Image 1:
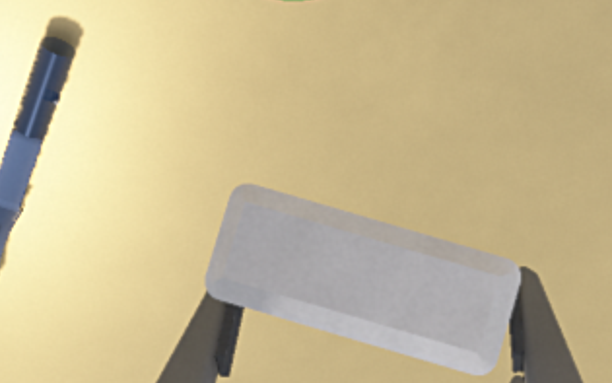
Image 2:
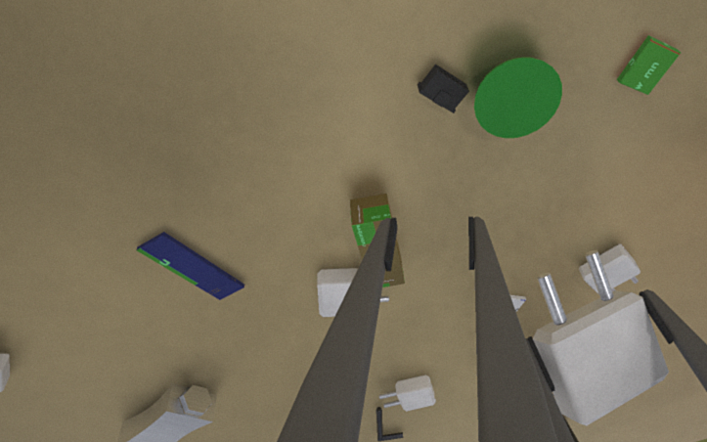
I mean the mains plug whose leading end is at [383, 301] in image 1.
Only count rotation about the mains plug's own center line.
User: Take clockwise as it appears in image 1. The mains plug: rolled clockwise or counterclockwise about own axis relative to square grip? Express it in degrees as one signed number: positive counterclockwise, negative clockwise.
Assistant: -17
